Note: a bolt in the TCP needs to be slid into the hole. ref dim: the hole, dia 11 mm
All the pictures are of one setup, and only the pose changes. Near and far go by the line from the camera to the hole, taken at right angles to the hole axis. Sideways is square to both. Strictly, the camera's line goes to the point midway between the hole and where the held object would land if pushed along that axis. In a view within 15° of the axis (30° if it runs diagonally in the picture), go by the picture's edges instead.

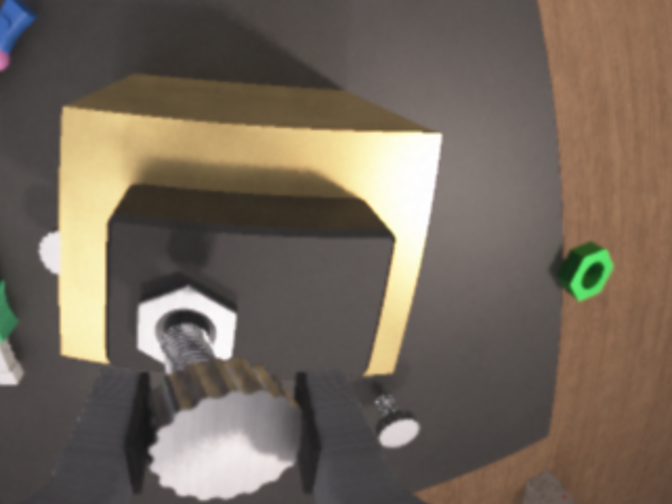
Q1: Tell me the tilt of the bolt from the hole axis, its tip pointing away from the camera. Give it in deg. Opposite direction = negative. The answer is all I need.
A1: +6
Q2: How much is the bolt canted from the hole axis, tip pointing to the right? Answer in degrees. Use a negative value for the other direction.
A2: -15
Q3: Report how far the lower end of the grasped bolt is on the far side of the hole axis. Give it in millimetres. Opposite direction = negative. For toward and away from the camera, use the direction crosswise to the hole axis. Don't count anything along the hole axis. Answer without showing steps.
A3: -6.0
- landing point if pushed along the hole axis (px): (186, 312)

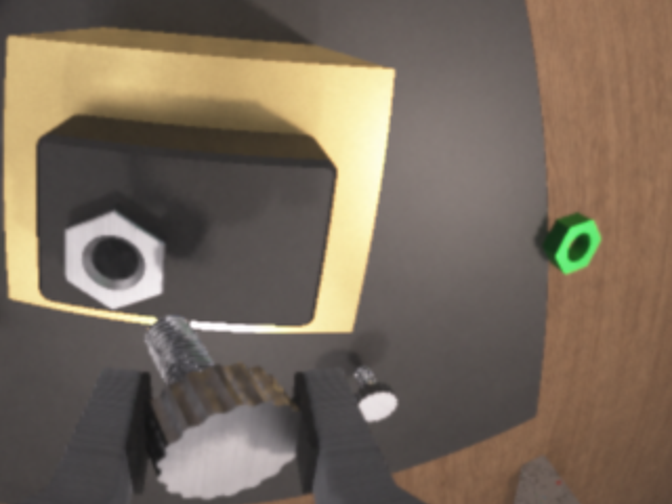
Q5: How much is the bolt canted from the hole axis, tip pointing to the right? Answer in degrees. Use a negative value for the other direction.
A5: -21
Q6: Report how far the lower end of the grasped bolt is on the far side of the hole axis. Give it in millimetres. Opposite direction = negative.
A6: +4.8
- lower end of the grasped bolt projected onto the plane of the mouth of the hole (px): (174, 299)

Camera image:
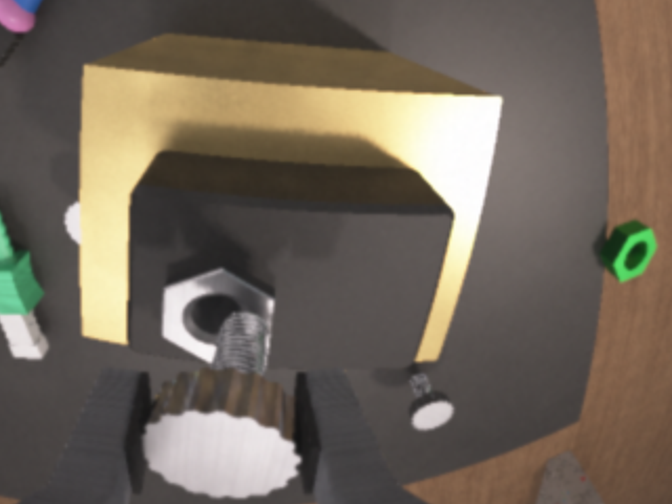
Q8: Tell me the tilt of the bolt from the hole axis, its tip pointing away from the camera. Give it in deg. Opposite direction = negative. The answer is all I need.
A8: -2
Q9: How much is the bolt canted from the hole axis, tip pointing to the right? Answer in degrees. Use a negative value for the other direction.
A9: +5
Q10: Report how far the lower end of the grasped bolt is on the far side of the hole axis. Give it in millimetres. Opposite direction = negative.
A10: +0.5
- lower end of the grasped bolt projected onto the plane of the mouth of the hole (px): (246, 324)

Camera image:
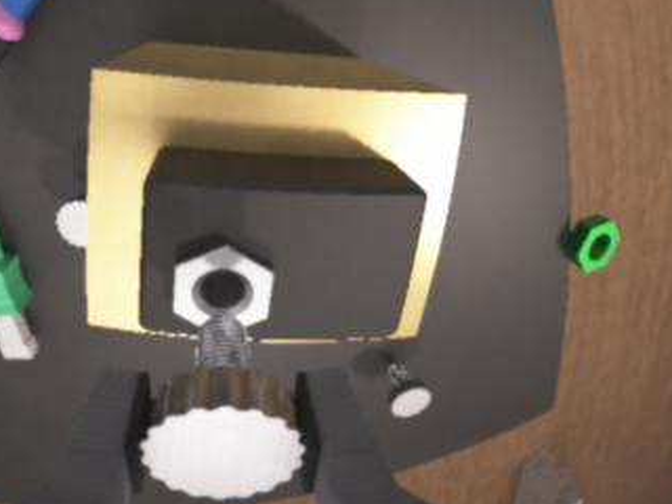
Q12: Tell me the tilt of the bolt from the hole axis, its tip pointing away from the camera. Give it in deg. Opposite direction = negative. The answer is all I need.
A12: 0
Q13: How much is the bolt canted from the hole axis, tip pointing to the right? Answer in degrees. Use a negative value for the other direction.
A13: 0
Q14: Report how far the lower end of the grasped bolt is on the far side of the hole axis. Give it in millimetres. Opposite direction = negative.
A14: 0.0
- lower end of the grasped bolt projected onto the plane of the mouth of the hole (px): (222, 294)

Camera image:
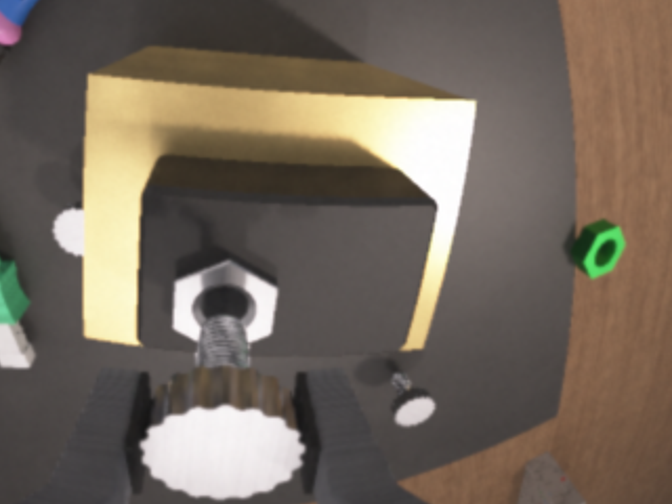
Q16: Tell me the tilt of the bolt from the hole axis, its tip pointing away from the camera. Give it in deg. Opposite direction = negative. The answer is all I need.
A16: 0
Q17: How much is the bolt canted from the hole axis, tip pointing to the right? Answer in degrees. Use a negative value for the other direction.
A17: 0
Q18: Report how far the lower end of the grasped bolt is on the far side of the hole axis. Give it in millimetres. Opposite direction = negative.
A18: -0.3
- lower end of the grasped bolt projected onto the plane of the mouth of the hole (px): (223, 309)

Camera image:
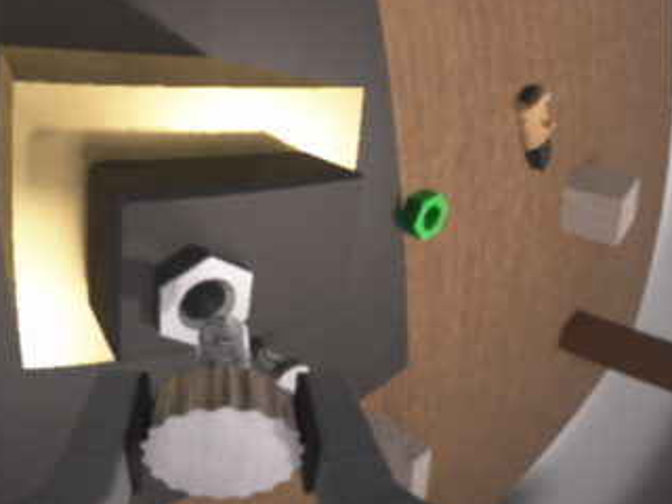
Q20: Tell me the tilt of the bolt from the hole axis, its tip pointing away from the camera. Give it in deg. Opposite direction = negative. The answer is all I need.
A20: +15
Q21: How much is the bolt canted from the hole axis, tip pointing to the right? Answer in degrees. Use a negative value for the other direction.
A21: +23
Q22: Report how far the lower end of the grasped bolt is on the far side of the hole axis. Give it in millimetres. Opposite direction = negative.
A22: -1.8
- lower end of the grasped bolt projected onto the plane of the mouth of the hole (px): (198, 304)

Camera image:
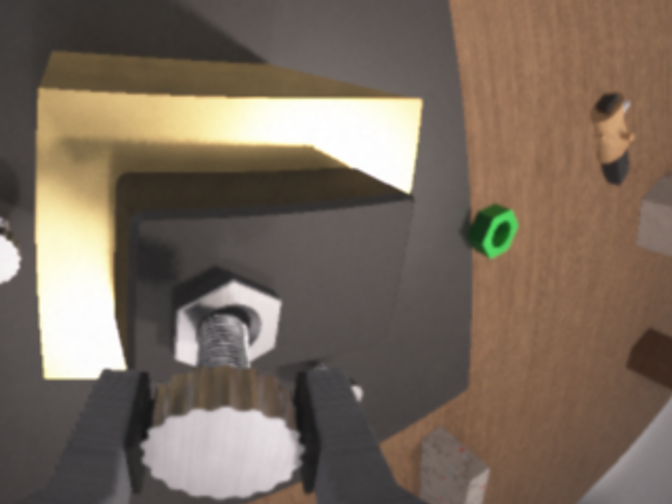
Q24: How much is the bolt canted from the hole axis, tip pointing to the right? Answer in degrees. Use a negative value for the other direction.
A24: +16
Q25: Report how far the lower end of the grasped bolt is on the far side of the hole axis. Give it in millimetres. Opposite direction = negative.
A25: -2.0
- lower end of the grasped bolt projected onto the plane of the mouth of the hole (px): (220, 328)

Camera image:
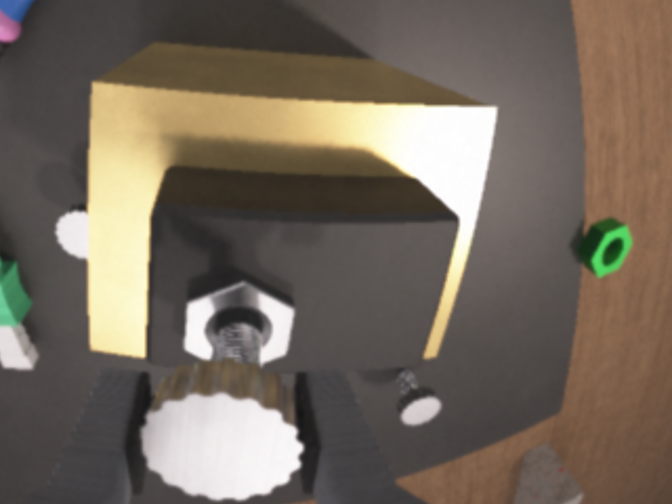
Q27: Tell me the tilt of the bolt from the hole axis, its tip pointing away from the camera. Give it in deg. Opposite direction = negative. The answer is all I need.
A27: +8
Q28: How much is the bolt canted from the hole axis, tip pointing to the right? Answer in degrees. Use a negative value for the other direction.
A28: +6
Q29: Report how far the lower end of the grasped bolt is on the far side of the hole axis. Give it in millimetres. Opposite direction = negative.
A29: +0.1
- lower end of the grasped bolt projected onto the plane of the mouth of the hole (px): (238, 331)
